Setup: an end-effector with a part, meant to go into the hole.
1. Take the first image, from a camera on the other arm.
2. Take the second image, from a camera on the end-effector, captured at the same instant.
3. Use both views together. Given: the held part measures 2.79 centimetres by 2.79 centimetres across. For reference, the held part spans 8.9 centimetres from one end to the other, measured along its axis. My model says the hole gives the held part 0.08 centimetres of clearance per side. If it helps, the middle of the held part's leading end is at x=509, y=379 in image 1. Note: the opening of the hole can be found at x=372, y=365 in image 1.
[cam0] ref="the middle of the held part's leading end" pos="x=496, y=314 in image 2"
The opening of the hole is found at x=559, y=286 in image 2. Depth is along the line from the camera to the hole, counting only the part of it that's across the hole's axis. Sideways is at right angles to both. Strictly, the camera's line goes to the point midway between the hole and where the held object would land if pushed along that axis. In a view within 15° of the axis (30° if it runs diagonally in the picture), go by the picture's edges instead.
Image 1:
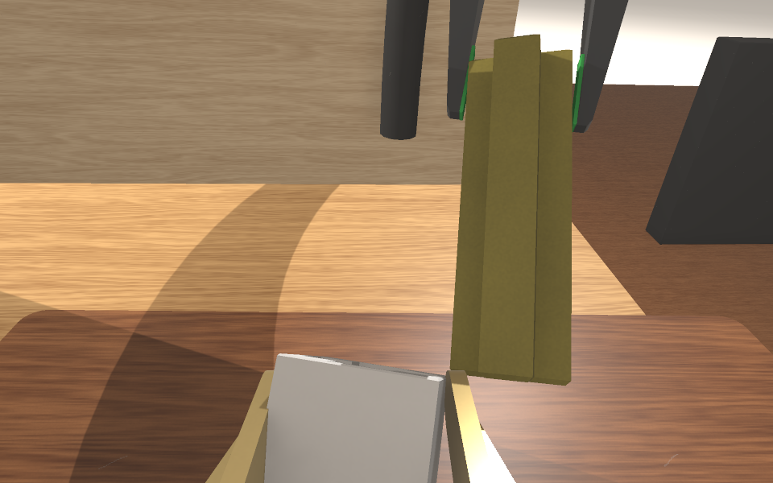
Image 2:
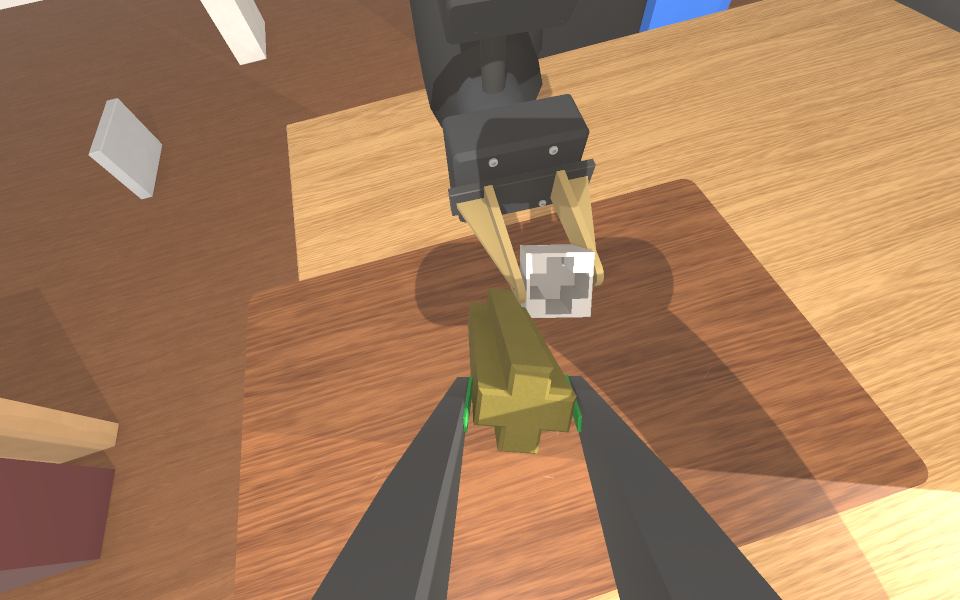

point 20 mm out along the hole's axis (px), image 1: x=385, y=281
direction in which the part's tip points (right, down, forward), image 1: [-0.10, 0.97, -0.24]
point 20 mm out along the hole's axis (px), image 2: x=568, y=296
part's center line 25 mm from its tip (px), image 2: x=501, y=332
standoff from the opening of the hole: 1.5 mm
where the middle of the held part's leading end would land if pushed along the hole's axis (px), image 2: x=496, y=314
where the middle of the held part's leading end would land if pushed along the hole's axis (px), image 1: x=509, y=385

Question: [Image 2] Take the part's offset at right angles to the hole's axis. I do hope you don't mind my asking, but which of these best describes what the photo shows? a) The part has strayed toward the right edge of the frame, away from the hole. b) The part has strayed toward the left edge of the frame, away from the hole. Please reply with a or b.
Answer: b

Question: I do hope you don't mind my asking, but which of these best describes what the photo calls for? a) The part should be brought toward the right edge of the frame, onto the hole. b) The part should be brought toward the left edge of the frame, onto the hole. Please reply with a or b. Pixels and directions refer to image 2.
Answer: a

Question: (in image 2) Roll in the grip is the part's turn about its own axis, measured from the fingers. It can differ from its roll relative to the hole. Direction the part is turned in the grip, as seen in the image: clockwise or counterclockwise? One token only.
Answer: clockwise

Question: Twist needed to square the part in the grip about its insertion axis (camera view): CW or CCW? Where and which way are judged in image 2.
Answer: CCW

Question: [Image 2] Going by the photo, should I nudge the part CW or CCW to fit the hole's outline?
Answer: Nudge it 8.3° CCW.

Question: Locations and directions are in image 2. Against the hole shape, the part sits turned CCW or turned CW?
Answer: CW

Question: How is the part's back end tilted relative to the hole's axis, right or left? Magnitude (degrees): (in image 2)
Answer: right, 2.7°

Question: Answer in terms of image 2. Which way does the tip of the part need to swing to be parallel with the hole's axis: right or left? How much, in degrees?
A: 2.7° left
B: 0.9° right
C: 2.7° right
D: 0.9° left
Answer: C

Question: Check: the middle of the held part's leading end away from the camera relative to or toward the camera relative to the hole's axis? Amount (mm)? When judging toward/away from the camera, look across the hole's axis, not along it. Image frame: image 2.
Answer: away, 0.2 mm

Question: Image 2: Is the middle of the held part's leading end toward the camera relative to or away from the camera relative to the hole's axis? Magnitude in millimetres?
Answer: away, 0.2 mm

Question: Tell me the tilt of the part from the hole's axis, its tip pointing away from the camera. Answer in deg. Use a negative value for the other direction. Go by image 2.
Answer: -1.4

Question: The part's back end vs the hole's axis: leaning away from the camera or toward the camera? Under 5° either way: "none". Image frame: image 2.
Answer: none
